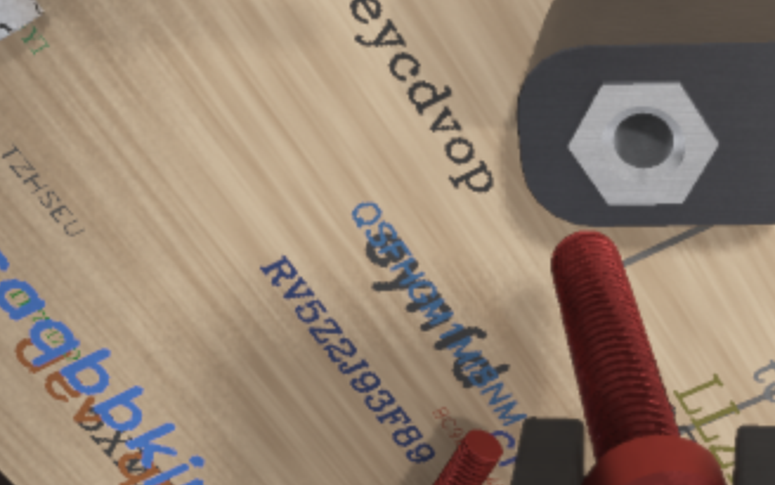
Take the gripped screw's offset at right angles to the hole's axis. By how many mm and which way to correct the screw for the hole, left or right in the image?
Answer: 7 mm right
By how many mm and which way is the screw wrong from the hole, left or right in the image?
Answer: 7 mm left
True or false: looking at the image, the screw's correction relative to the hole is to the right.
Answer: True
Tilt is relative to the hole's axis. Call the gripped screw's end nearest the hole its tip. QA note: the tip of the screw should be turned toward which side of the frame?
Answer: Right
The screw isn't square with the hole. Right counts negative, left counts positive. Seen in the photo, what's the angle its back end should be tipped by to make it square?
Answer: 12°
